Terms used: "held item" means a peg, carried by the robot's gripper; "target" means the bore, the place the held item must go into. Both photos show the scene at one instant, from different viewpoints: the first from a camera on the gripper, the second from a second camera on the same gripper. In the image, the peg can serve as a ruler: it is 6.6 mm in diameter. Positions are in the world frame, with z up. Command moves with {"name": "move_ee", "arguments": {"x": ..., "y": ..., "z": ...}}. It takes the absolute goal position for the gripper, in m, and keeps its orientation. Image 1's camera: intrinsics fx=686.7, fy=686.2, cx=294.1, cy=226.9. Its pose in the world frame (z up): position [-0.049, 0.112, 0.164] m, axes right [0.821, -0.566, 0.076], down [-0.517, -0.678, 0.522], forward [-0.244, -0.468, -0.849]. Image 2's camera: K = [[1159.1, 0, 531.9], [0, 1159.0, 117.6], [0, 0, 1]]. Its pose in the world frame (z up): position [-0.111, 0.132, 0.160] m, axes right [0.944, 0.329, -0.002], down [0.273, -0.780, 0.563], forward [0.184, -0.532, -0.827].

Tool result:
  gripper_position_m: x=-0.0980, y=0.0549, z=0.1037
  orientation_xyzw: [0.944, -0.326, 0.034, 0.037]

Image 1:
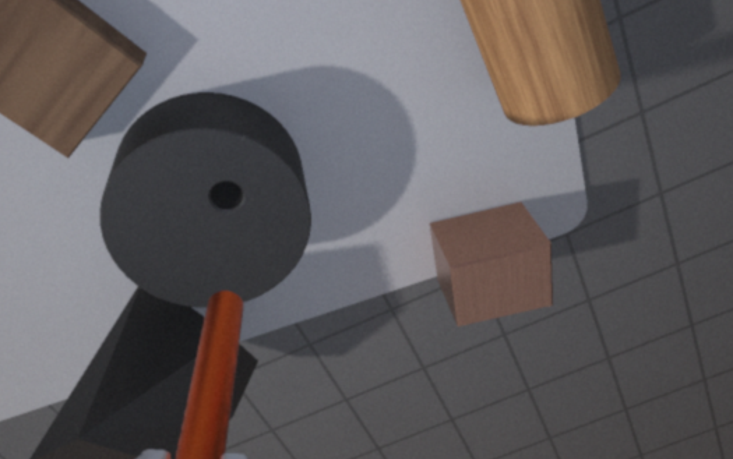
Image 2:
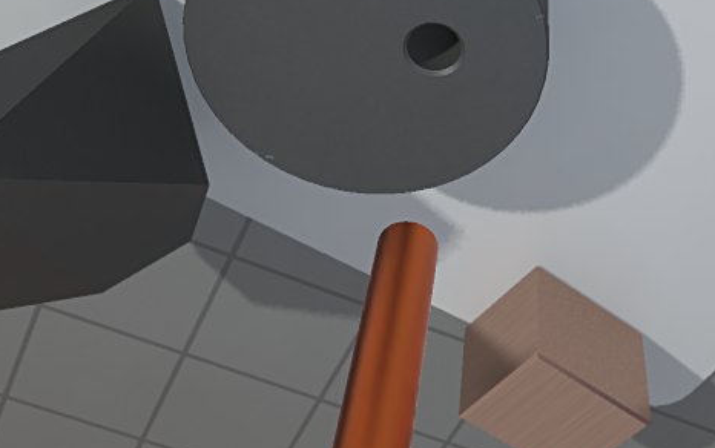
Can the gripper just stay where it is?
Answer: {"name": "move_ee", "arguments": {"x": -0.0980, "y": 0.0549, "z": 0.1037}}
